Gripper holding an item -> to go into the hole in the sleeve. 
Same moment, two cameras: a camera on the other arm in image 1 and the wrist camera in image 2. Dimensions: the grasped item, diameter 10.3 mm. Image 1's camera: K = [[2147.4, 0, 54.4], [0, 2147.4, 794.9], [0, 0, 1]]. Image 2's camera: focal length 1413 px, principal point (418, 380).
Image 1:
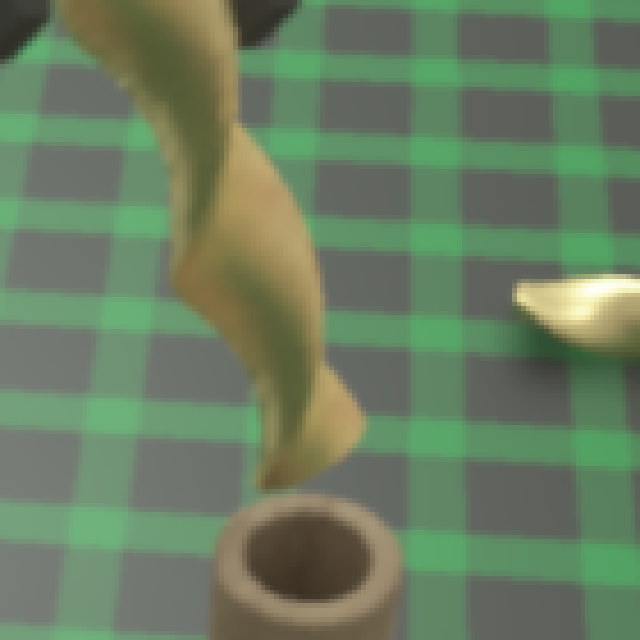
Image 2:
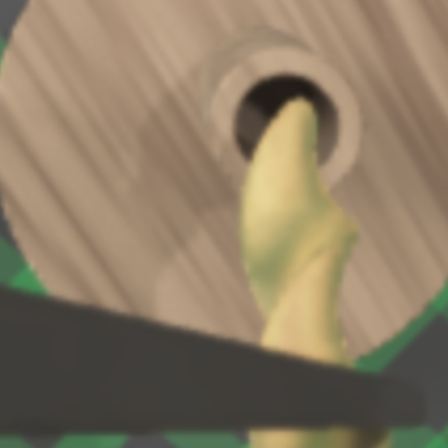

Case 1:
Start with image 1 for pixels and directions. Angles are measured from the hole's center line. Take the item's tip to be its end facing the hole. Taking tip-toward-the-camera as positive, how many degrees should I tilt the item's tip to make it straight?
15 degrees
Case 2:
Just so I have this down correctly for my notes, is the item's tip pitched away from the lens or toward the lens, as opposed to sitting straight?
Away
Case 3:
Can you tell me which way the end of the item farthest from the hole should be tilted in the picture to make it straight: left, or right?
Right
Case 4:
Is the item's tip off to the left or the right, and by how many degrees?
The right, 16°
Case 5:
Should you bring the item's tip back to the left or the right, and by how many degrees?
The left, 16°
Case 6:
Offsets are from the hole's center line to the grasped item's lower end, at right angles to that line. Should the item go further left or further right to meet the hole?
right
